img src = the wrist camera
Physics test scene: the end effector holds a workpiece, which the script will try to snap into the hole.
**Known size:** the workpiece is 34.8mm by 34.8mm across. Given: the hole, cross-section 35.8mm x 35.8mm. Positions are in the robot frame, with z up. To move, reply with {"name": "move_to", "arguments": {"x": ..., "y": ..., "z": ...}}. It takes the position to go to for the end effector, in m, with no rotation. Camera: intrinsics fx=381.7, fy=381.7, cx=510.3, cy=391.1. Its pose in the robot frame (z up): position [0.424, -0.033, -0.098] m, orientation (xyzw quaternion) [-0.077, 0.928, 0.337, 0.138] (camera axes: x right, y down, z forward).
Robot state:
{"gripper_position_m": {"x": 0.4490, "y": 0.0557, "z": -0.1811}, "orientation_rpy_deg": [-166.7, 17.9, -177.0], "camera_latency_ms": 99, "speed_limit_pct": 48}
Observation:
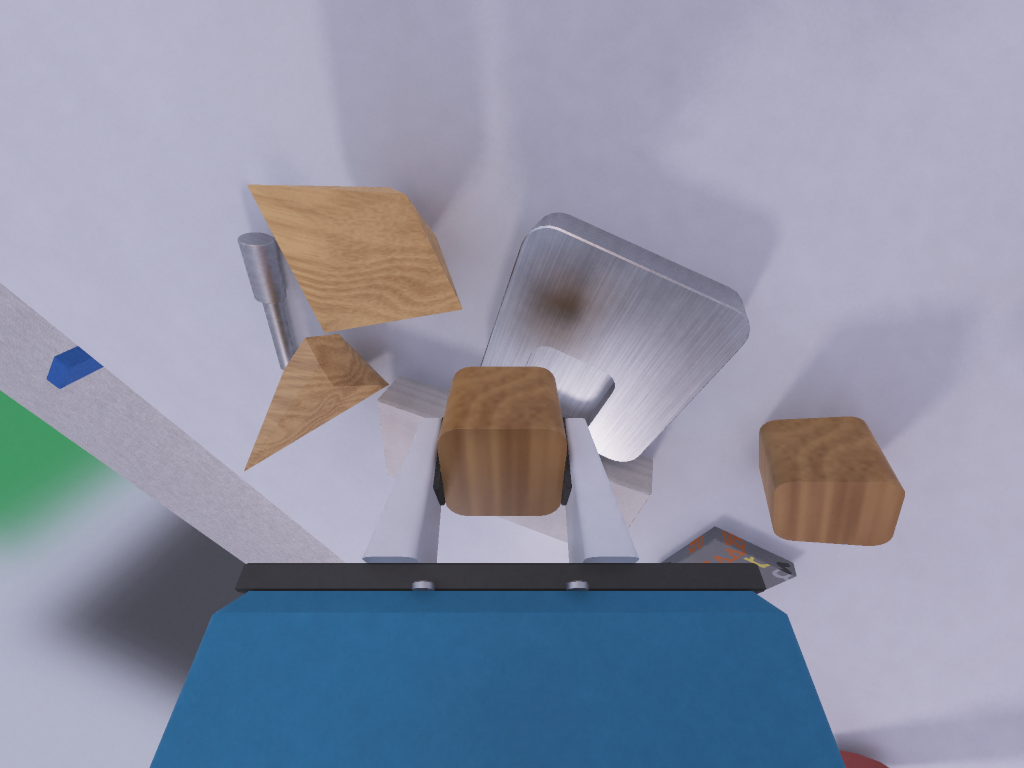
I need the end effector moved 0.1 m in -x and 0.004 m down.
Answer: {"name": "move_to", "arguments": {"x": 0.3490, "y": 0.0557, "z": -0.1851}}

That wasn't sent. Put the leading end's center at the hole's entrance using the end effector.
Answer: {"name": "move_to", "arguments": {"x": 0.4333, "y": 0.0653, "z": -0.2097}}

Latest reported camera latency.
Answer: 99 ms
